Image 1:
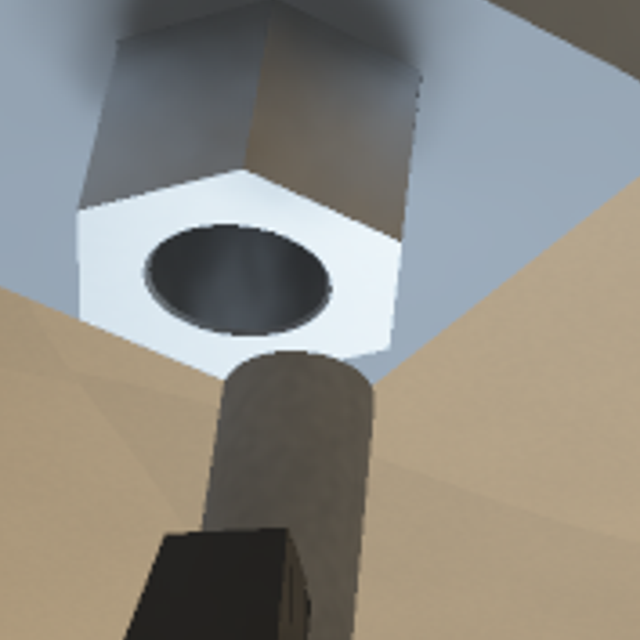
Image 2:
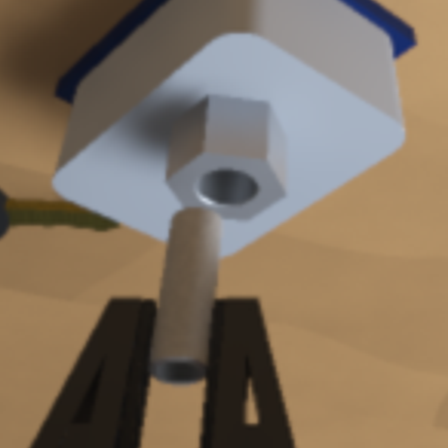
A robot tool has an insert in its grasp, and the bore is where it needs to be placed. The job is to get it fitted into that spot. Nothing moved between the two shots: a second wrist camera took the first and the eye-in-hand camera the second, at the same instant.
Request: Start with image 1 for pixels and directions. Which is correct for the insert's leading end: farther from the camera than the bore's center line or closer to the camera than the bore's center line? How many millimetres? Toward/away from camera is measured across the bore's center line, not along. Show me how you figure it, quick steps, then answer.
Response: Image 1: tip at x=298, y=395, bore at x=237, y=282
Image 2: tip at x=196, y=222, bore at x=226, y=188
Let g be the gap along the axis, d the offset away from image 1's camera, and s the offset to the right in image 1
s ≈ 3.7 mm
In image 1 it looks 4.5 mm out along the axis: 0.83 g + 0.56 d - 0.01 s = 4.5
In image 2 it looks -3.6 mm across the axis (right is positive): 0.98 d + 0.18 s = -3.6
Solving: g = 8.4 mm, d = -4.4 mm
Answer: 4.4 mm closer
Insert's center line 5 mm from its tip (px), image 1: x=286, y=496
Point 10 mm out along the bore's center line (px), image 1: x=205, y=467
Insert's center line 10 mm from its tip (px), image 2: x=188, y=293
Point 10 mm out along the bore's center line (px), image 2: x=222, y=251
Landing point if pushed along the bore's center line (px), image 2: x=202, y=169
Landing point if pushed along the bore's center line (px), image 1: x=321, y=239
